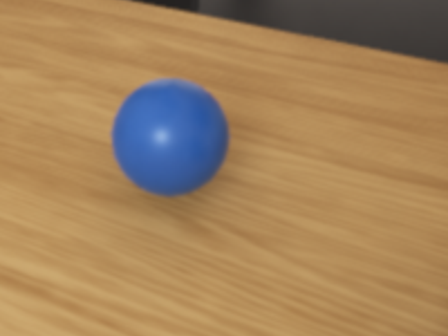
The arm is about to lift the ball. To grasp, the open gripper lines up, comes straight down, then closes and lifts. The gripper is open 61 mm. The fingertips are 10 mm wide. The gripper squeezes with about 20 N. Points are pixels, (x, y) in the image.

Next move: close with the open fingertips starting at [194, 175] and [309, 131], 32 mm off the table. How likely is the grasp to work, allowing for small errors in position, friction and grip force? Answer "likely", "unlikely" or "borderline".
unlikely
